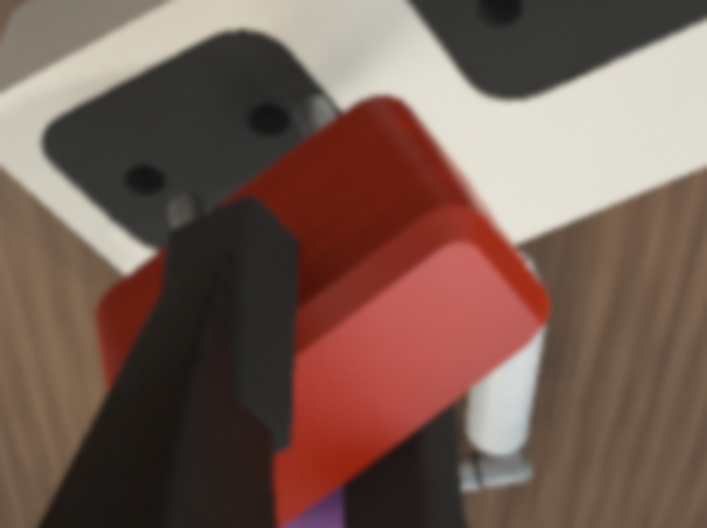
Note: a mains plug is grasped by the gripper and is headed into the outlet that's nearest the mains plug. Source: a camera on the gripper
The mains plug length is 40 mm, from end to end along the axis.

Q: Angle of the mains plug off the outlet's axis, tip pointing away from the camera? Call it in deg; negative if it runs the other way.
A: 12
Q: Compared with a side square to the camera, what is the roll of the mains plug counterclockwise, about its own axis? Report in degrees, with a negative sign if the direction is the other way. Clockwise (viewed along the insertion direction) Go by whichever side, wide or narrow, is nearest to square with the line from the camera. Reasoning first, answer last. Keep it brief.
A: Across its tip, its midline runs from [172, 215] to [326, 98]
Square to the camera, that would run from [157, 195] to [338, 119]
So it's rolled about 18° counterclockwise
Answer: 18
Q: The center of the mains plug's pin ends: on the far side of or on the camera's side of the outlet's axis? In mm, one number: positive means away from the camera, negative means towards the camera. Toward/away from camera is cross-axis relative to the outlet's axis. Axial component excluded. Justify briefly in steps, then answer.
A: Tip at [249, 157], outlet at [205, 151]
Gap along the axis ≈ 4.8 mm
Pushed straight in, it lands at [251, 129]
Its miss has a component of 25.7 px towards the camera
Scale that way ≈ 5.91 px/mm
Offset = 25.7 / 5.91 = 4.3 mm
Answer: -4.3
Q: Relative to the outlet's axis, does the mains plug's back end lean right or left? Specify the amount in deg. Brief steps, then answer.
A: Tip at [249, 157]
30 mm back along its center line: [317, 324]
If it were straight, that would be at [230, 370]
The difference has a component of 79.6 px right
At about 10.25 px/mm, that's 79.6 / 10.25 = 7.8 mm
Its back end leans asin(7.8 / 30) = 15° that way, so its tip points left
Answer: 15 deg right
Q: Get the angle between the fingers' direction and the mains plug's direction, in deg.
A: 19
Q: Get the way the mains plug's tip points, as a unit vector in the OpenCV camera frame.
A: [-0.30, -0.44, 0.85]
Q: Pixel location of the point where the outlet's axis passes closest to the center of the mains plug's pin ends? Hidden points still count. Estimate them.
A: [201, 178]
